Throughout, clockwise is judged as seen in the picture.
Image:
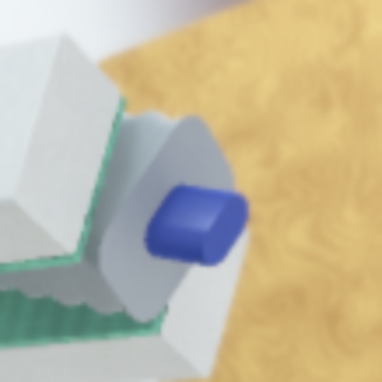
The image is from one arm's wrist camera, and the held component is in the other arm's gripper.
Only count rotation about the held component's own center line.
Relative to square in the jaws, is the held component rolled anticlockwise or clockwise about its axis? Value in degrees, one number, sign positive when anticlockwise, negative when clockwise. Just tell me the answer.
-9
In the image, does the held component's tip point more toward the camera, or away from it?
Toward
